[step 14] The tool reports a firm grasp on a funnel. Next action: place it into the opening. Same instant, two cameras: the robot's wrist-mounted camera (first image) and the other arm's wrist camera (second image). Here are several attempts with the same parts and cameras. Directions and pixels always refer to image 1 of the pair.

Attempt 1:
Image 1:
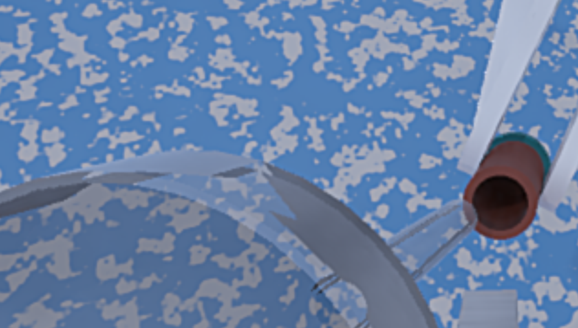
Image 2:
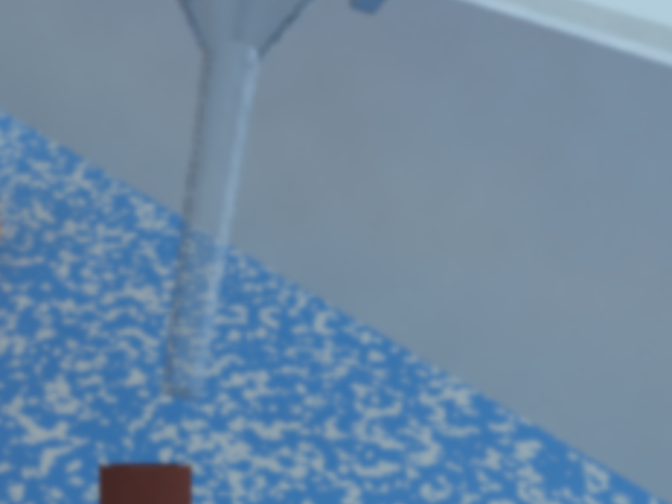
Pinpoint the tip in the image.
(459, 217)

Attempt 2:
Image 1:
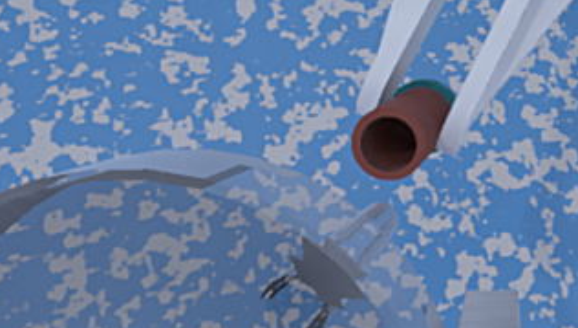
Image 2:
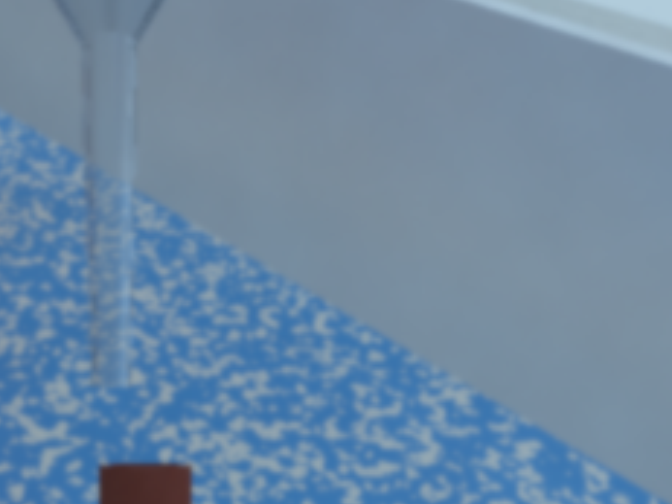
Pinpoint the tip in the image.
(380, 220)
